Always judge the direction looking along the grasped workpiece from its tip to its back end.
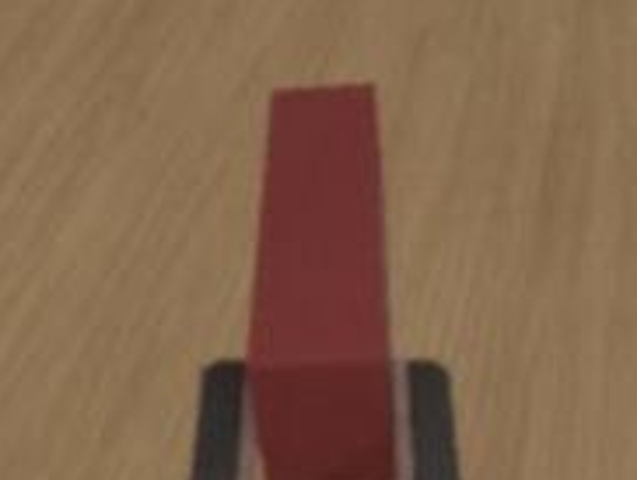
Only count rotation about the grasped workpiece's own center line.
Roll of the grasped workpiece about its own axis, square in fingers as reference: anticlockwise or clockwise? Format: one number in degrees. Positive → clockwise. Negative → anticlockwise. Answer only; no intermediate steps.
5
